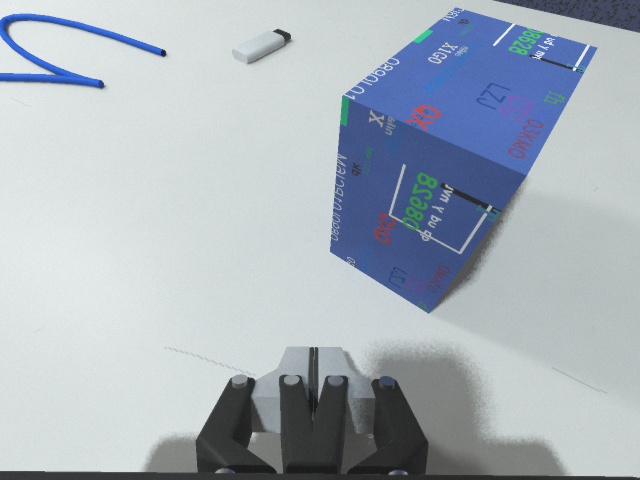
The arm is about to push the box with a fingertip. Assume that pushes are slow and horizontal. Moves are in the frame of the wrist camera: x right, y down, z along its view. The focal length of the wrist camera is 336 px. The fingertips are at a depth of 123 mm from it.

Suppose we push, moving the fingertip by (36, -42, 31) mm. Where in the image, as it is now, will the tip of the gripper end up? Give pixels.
(394, 245)

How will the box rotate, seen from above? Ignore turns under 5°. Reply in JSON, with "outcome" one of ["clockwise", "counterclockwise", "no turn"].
{"outcome": "no turn"}

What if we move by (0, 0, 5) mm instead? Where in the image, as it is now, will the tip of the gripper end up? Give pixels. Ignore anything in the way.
(314, 356)
